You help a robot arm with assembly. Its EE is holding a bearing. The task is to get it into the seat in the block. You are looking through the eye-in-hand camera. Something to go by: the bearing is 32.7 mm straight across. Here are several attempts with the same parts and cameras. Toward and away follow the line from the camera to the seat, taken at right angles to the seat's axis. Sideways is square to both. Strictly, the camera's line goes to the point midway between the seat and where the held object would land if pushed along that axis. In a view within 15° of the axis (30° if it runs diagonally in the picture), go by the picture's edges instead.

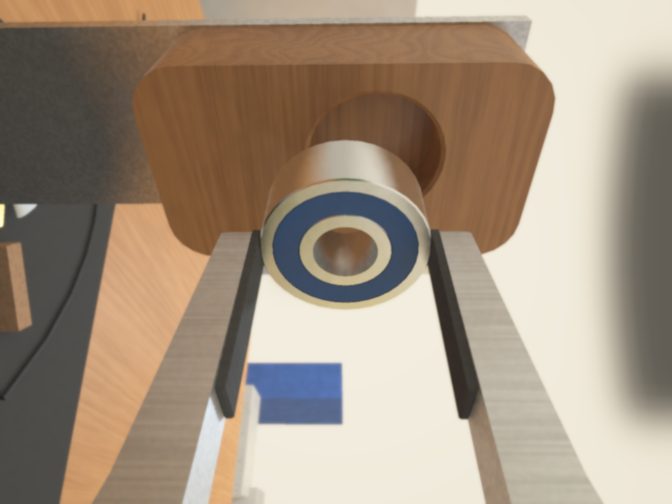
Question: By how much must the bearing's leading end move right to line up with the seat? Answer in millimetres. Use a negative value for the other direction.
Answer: 7.3
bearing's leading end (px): (345, 210)
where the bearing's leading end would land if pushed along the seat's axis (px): (345, 160)
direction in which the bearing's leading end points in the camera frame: [0.01, -0.65, 0.76]

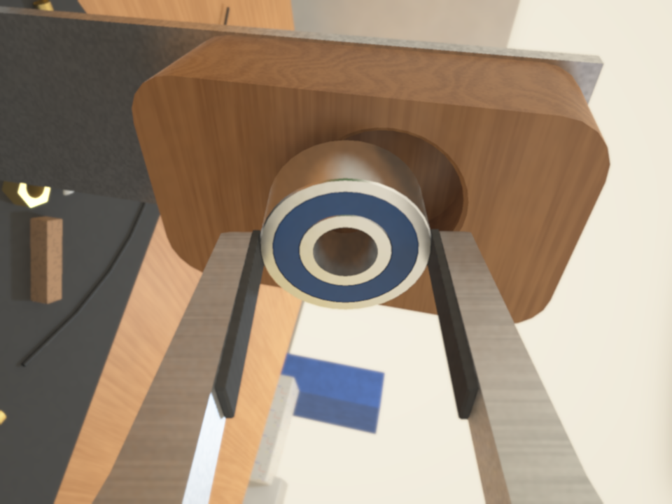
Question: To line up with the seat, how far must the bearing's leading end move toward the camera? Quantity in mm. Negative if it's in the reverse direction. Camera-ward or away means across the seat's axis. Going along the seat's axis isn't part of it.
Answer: 1.8
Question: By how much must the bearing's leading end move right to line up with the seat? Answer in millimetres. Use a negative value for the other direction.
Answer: 7.6
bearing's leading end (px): (345, 210)
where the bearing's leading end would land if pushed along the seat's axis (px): (349, 199)
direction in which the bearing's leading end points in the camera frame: [0.01, -0.66, 0.76]

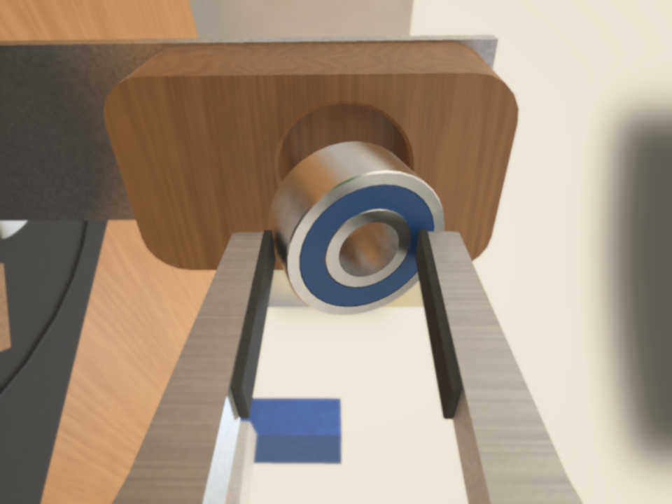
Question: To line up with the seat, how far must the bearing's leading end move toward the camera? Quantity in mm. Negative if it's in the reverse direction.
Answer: 0.0
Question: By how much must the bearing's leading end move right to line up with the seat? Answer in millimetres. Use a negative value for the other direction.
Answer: 0.0
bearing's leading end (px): (343, 215)
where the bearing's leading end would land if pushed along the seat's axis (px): (343, 170)
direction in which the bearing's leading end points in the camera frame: [-0.34, -0.55, 0.76]

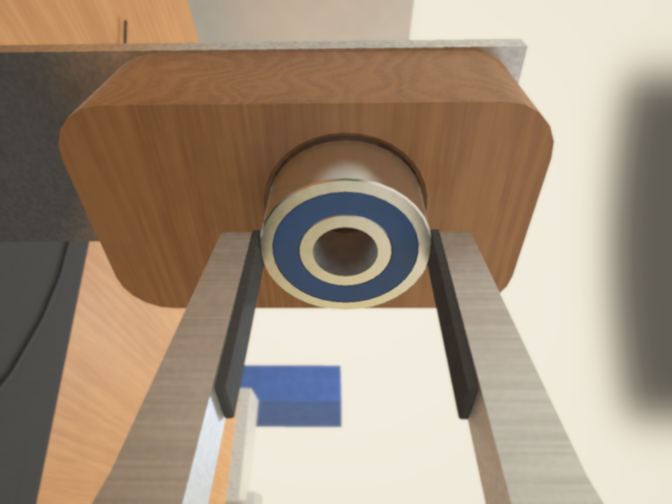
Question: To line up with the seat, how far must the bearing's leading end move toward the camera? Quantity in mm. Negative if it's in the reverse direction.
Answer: 0.0
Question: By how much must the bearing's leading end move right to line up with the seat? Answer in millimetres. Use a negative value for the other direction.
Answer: 0.0
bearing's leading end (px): (345, 210)
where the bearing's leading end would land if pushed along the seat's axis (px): (345, 207)
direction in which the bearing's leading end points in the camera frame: [0.01, -0.66, 0.76]

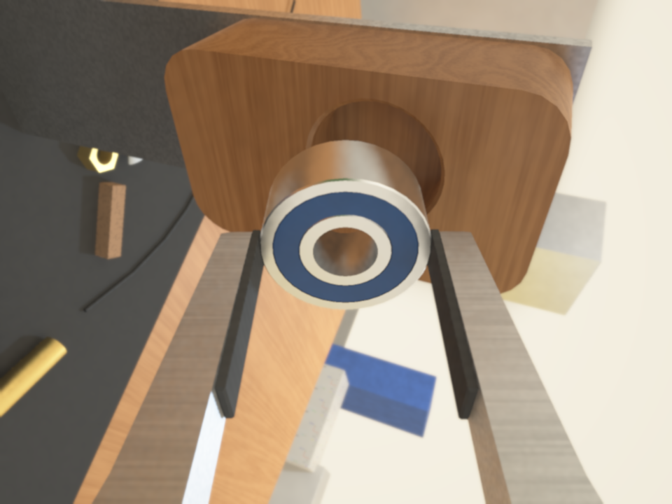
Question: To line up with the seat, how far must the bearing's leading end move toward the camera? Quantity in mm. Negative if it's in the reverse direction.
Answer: 0.0
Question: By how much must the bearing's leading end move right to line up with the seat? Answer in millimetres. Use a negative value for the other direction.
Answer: 0.0
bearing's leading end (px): (345, 210)
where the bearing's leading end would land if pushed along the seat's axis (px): (371, 169)
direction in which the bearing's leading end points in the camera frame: [0.01, -0.66, 0.76]

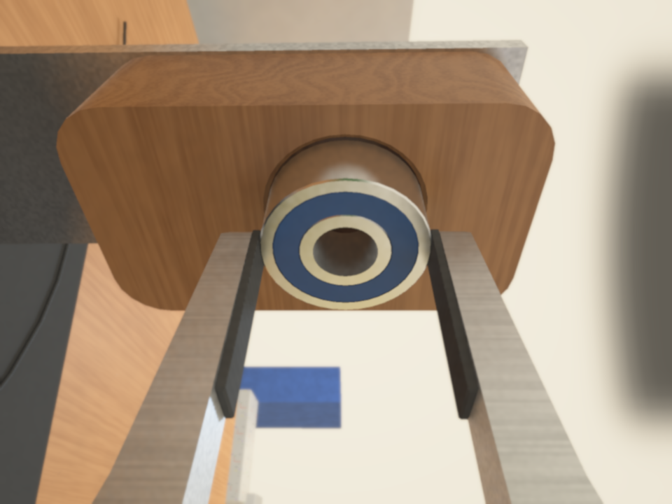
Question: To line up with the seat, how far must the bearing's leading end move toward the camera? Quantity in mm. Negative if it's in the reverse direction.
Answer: 0.0
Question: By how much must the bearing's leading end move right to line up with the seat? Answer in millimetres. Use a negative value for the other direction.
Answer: 0.0
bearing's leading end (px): (345, 210)
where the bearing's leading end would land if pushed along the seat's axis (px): (345, 209)
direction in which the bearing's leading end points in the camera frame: [0.01, -0.66, 0.76]

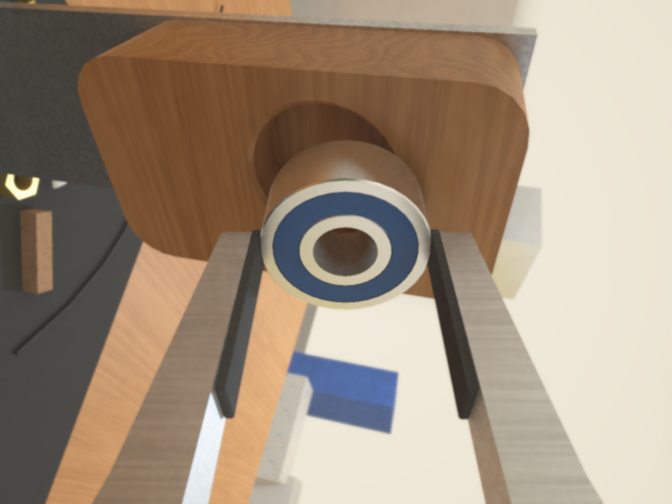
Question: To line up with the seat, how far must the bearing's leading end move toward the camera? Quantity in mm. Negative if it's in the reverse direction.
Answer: 0.7
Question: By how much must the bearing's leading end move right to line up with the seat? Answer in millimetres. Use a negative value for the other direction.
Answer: -7.5
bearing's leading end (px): (345, 210)
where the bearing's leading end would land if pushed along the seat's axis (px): (351, 194)
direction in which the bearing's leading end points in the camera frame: [0.01, -0.66, 0.76]
